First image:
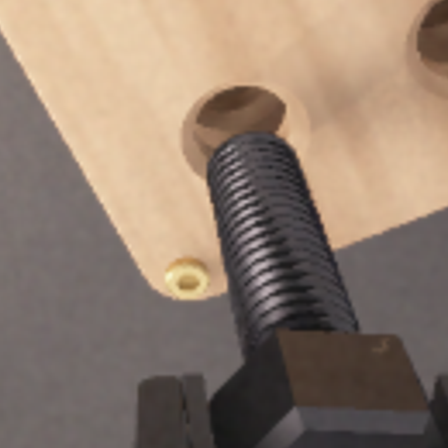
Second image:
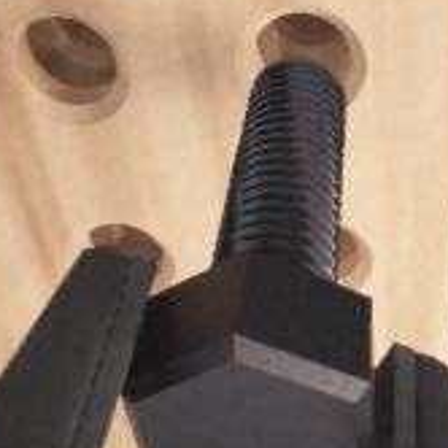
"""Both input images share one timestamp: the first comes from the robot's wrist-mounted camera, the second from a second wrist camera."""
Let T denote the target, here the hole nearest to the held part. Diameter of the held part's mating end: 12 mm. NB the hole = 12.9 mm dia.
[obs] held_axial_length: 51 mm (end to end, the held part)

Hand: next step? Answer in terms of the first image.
It's lined up and straight, so guide it straight in.
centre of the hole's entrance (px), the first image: (245, 136)
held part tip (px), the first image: (252, 169)
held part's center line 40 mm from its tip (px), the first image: (319, 409)
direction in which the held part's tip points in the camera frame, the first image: [0.00, -0.45, 0.89]
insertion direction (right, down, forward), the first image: [0.00, -0.45, 0.89]
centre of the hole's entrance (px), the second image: (301, 66)
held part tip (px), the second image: (298, 98)
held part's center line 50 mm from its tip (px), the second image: (251, 437)
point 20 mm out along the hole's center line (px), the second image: (288, 155)
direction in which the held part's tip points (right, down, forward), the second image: [0.00, -0.65, 0.76]
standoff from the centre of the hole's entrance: 8 mm
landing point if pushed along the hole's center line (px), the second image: (303, 66)
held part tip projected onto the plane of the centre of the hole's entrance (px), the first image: (242, 136)
